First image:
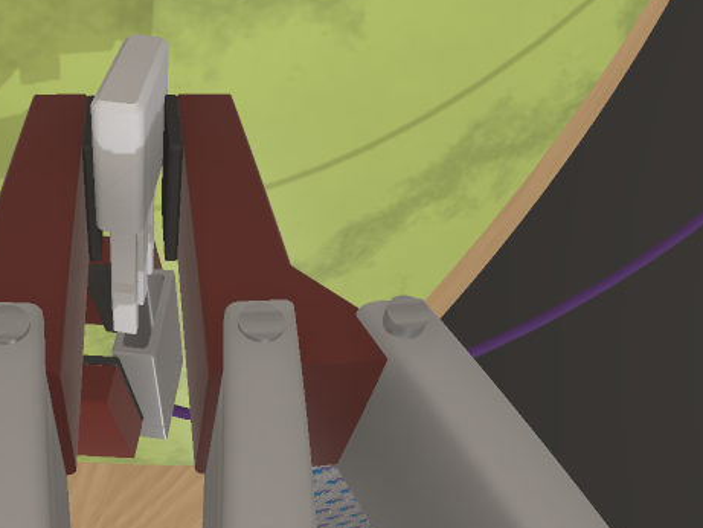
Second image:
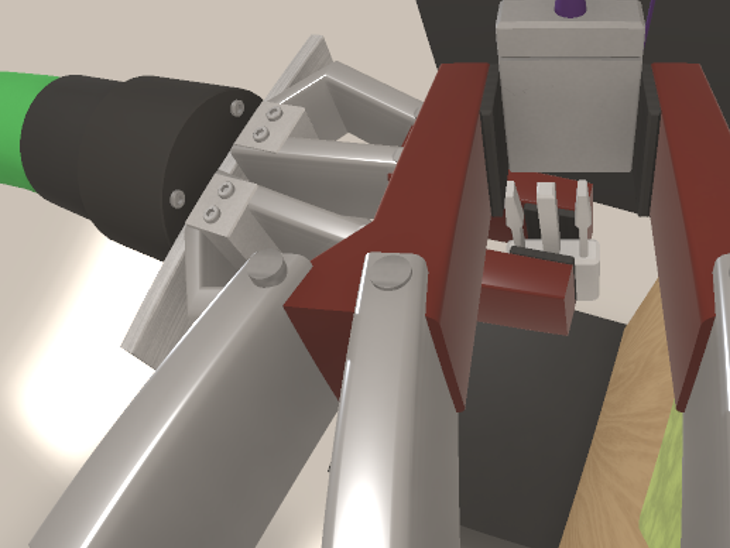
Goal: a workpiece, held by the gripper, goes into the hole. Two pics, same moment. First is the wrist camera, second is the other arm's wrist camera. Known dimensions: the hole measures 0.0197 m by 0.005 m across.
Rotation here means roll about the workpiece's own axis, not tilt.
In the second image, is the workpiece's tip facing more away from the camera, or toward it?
toward
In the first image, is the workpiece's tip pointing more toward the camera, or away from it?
away
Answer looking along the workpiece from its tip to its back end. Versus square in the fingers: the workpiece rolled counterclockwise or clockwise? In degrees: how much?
11.9° counterclockwise
